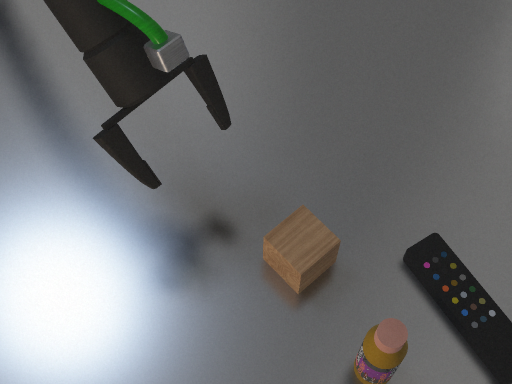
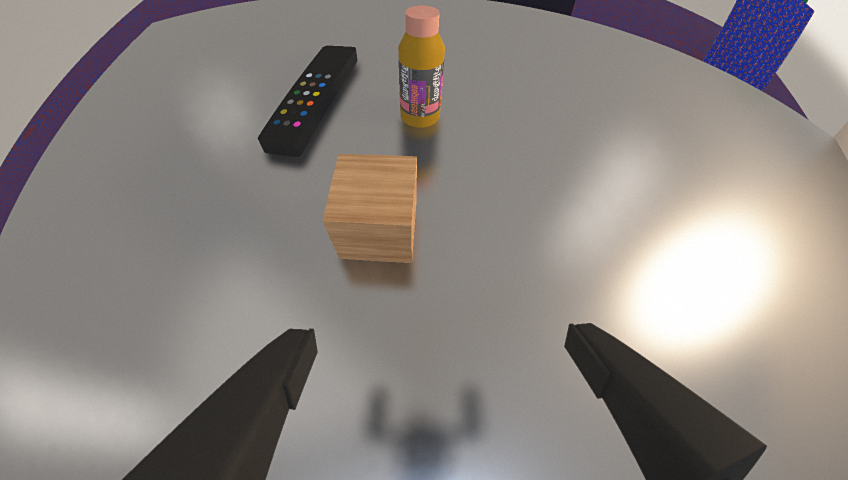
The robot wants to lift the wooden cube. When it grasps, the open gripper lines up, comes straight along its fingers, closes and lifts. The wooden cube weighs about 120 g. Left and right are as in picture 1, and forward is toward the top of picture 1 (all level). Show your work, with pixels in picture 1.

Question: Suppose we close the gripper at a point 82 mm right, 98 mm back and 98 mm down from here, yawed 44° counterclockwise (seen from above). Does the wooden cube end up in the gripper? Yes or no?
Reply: Open fingertips: (273, 323) and (272, 246)
Their height above the table: 36 mm
Way in: a finger hits the wooden cube at (263, 238).
Answer: No
